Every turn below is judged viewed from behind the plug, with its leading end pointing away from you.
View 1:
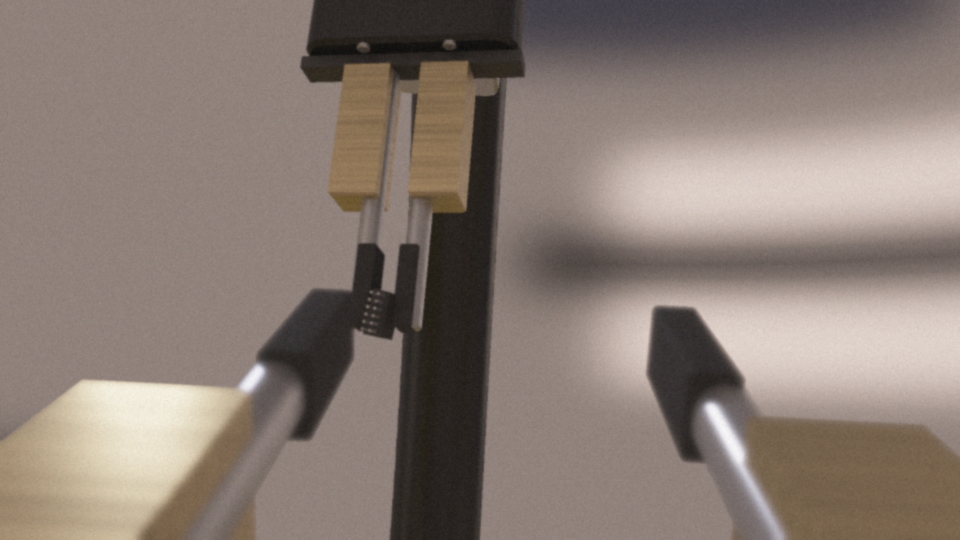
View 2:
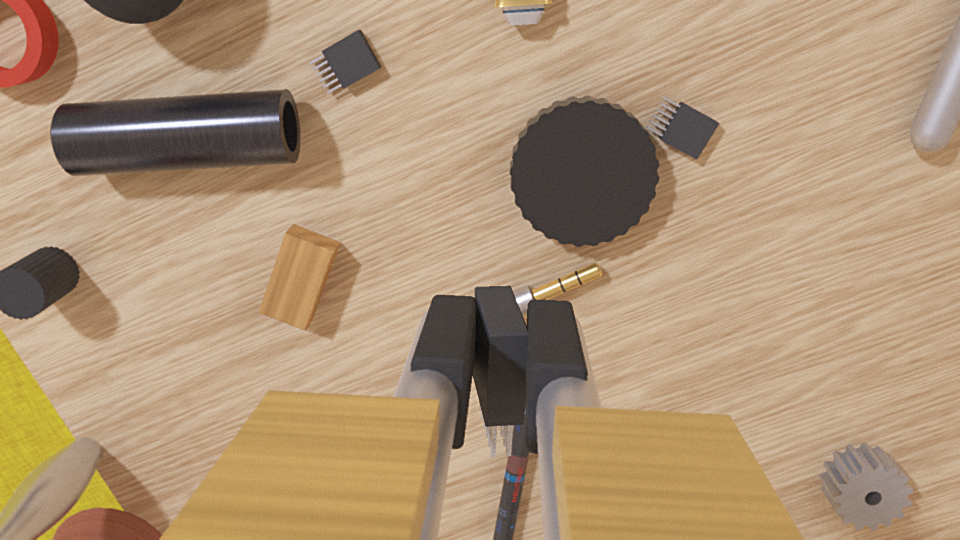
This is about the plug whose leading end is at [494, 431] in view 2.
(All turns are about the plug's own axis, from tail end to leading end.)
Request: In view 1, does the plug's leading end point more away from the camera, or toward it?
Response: Toward
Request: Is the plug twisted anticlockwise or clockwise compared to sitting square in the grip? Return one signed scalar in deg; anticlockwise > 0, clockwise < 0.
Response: +11
